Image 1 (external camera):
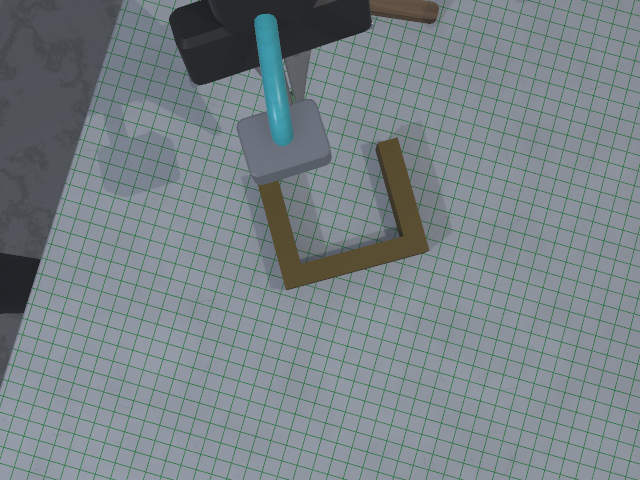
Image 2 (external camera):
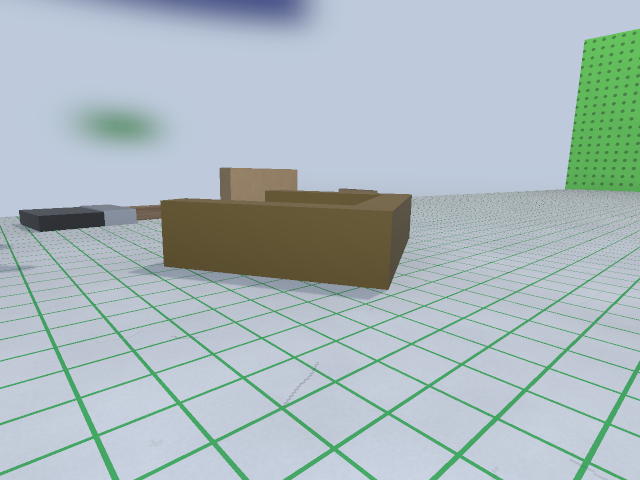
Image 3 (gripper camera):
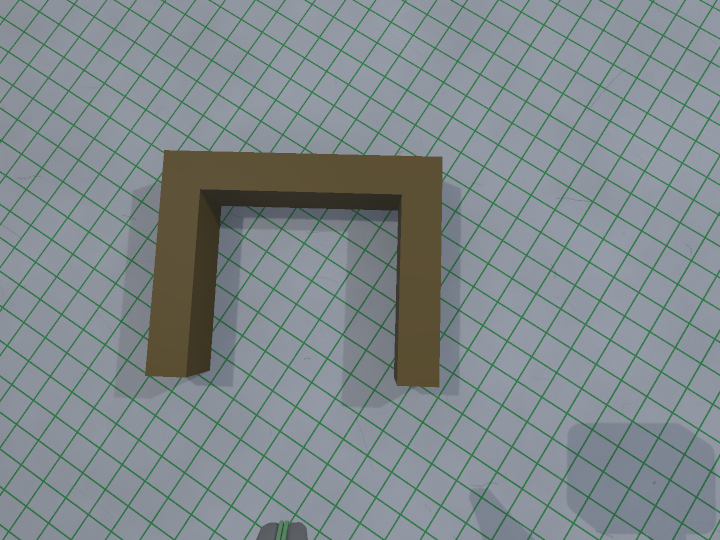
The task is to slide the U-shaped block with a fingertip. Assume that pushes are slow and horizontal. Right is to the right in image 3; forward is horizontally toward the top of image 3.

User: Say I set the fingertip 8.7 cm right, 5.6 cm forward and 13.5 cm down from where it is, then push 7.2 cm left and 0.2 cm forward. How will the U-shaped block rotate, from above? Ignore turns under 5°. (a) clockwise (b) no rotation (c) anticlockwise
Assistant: a
